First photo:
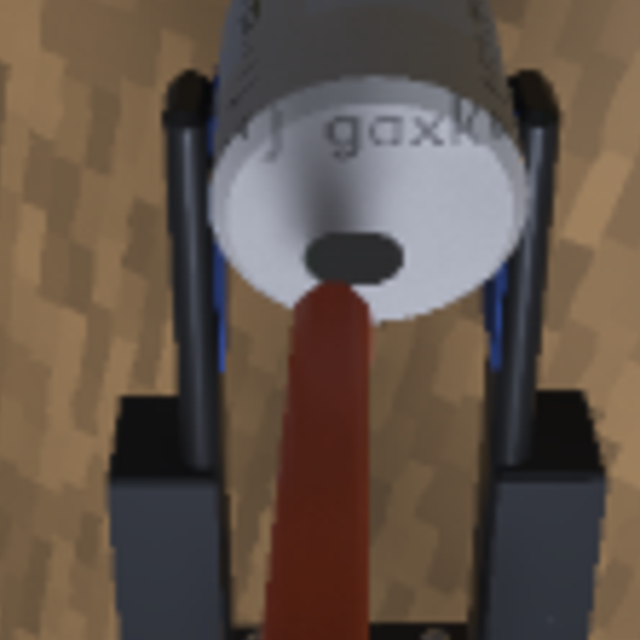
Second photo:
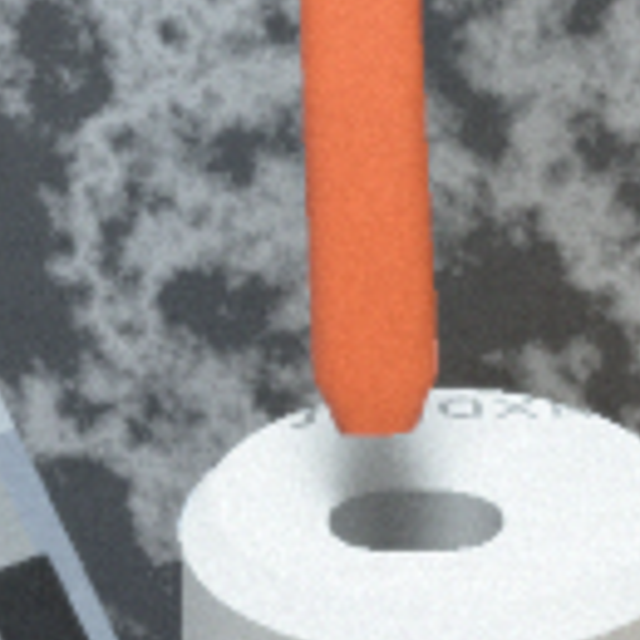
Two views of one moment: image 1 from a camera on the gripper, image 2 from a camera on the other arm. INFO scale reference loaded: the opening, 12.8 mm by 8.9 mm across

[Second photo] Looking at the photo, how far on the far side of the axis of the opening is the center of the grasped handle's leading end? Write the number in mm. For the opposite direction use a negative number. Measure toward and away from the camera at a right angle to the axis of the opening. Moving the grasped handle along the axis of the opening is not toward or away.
0
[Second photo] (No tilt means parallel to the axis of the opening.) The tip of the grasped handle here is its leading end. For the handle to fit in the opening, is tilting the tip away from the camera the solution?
Yes
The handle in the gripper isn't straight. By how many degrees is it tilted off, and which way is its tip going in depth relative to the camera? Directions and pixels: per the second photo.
16°, tip toward the camera
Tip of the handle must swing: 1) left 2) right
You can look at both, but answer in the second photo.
1
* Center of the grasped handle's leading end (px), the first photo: (333, 294)
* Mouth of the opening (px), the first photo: (353, 259)
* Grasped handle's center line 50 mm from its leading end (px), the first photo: (318, 578)
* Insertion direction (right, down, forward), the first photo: [-0.02, -0.54, 0.84]
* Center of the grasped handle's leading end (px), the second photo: (377, 432)
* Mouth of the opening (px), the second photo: (416, 519)
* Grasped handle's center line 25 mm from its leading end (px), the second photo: (363, 85)
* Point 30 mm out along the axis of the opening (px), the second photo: (415, 105)
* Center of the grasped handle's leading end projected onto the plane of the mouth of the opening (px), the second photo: (378, 517)
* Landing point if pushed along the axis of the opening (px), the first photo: (332, 257)
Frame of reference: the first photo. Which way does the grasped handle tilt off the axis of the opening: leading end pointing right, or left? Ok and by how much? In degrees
Right, 2°
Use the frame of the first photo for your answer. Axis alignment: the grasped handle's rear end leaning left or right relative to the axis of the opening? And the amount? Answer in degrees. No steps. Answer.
Left, 2°
